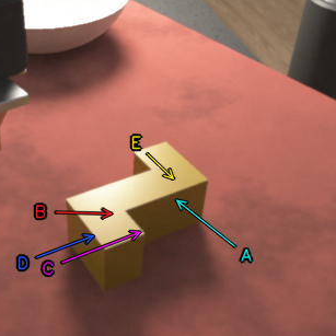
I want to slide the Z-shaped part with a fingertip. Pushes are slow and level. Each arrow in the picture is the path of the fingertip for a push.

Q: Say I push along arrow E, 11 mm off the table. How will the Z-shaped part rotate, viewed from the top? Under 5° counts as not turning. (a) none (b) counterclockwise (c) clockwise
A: c
